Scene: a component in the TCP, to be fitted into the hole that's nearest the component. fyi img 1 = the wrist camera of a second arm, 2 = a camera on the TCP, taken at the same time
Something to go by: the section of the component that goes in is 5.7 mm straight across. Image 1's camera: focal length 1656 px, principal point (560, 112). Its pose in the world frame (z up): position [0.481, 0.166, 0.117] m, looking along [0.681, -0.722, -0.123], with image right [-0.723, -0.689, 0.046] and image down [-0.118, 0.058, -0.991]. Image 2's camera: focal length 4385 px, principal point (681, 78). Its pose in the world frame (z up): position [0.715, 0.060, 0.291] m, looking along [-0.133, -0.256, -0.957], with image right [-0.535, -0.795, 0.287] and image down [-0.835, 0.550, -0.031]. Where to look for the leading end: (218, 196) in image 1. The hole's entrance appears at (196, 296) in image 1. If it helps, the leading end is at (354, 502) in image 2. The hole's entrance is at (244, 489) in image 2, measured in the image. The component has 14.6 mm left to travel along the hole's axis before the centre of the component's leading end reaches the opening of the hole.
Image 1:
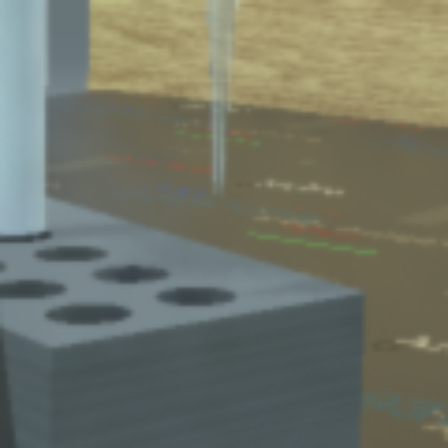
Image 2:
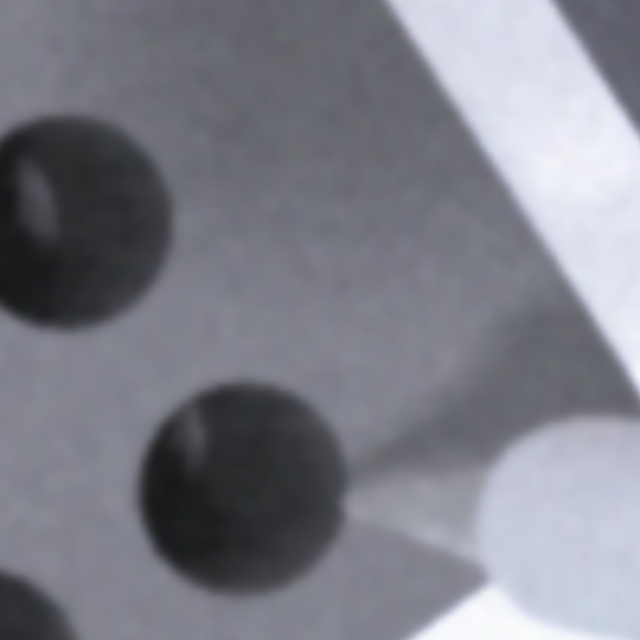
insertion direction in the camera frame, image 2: [-0.29, 0.03, 0.96]
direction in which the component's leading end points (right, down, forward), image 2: [-0.29, 0.07, 0.96]
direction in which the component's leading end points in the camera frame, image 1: [-0.04, 1.00, 0.09]
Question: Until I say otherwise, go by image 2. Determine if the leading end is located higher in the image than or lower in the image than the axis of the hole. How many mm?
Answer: 0 mm
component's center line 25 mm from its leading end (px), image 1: (221, 22)
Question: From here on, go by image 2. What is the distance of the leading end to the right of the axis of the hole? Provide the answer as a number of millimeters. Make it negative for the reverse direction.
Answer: +3
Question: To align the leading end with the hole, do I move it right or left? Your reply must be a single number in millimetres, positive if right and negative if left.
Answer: -3
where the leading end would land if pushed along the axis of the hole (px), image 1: (216, 296)
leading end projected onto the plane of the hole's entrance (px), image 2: (295, 485)
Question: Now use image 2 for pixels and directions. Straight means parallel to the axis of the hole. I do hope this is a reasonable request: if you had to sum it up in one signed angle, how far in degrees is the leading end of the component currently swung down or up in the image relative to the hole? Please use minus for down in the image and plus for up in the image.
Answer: -2°
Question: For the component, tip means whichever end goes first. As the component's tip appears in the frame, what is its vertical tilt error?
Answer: Tip tilted down
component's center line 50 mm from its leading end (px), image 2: (622, 531)
